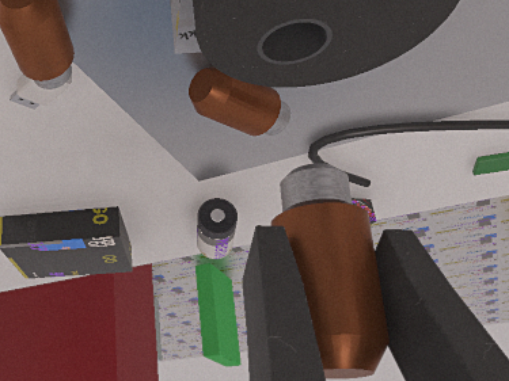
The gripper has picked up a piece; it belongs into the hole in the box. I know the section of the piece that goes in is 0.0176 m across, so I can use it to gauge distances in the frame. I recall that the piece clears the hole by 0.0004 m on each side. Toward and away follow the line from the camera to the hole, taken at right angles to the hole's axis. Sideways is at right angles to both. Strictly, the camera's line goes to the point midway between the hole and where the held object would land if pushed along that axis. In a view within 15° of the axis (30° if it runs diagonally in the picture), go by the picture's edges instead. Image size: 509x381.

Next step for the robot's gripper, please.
Swing the piece's tail end 2.3 deg right, pivoting on its leading end. Shift the piece 1.4 mm right and 3.2 mm towards the camera. Then slide it straight in.

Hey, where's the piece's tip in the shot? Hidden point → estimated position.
(312, 173)

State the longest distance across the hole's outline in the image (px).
66 px

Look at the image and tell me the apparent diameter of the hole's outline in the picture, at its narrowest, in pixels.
37 px

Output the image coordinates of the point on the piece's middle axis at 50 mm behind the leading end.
(336, 358)

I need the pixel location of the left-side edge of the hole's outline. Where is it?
(262, 50)

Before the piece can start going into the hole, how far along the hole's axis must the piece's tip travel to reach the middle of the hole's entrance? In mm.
41.3 mm

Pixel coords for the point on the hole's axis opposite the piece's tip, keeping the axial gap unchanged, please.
(316, 167)

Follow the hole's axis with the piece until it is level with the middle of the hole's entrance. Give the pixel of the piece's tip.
(290, 49)
